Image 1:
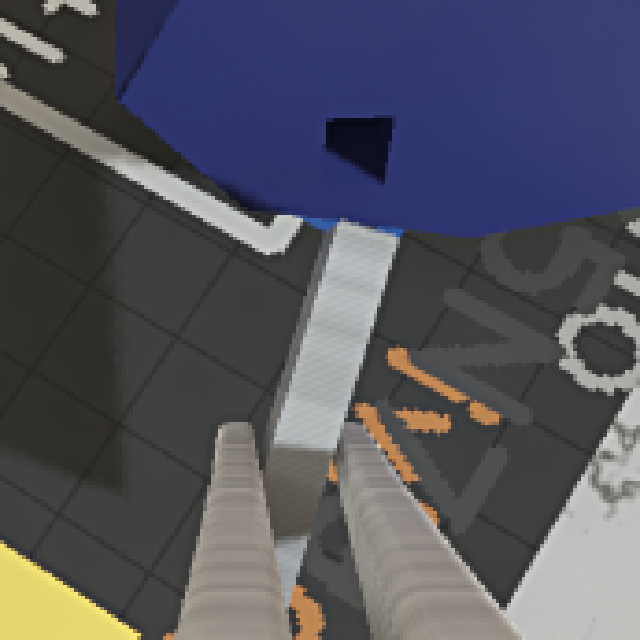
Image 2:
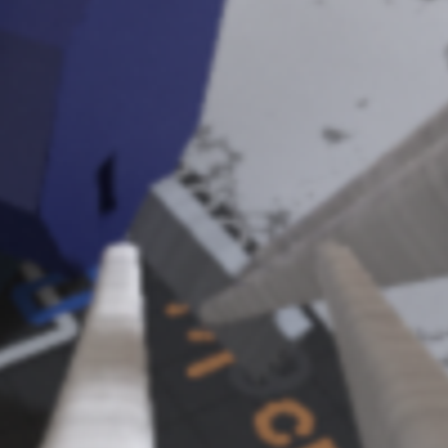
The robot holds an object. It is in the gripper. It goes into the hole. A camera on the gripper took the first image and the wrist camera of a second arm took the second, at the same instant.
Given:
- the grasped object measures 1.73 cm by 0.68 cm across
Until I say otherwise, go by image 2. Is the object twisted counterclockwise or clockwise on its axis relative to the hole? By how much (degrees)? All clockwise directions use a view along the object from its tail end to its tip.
6 degrees clockwise

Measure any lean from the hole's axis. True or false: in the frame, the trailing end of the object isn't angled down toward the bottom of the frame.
False

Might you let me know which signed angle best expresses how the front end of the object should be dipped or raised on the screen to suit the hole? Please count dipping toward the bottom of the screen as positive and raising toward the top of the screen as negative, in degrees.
+26°
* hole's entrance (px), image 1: [356, 153]
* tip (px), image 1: [360, 232]
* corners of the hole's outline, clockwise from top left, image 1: [326, 119], [395, 116], [384, 184], [322, 187]
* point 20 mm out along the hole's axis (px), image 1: [364, 313]
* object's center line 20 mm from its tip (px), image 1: [311, 396]
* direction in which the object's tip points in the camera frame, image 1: [0.28, -0.96, -0.04]
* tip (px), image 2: [147, 205]
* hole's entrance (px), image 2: [106, 190]
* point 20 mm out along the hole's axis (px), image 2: [189, 221]
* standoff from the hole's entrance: 10.1 mm
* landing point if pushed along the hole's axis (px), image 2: [106, 190]
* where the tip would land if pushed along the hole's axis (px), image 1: [356, 153]

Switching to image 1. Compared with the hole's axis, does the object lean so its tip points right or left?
right
